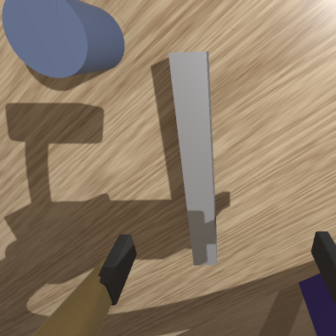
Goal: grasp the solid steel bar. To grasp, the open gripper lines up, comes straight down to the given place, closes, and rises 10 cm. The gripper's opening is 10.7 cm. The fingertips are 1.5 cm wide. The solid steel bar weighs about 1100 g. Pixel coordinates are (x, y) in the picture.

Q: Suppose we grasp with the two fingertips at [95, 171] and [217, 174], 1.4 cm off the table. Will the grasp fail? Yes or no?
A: No
